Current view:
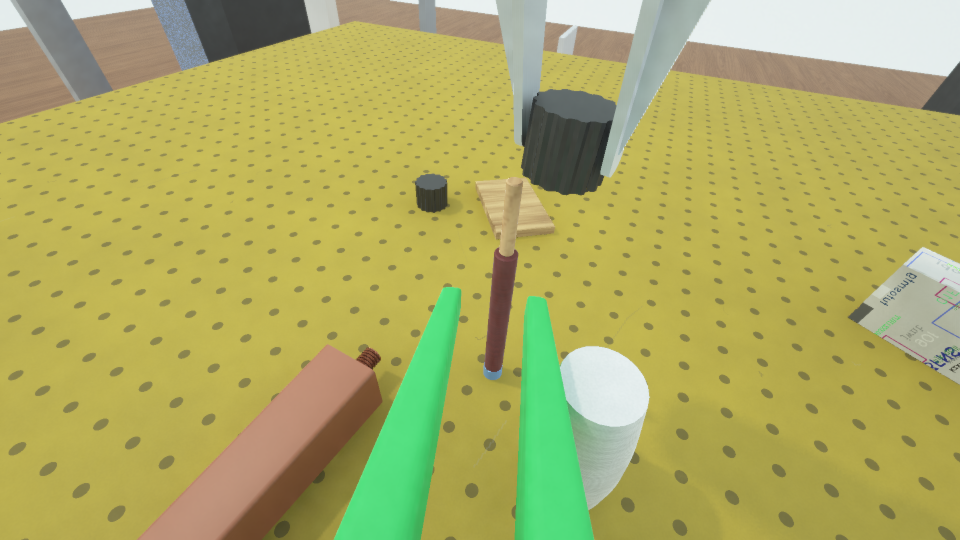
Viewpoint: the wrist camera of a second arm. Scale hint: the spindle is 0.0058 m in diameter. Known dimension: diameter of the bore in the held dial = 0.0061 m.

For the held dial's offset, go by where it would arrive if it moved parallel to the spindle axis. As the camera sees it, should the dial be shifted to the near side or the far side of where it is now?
the far side
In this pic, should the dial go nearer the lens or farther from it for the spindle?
Farther
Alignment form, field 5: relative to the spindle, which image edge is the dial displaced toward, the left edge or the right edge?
Right edge
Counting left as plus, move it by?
14.4 mm
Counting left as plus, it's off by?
-14.4 mm
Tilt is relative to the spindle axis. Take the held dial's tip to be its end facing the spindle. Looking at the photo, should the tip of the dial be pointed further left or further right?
It should be pointed further right.
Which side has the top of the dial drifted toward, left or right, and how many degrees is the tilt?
Right, 3°
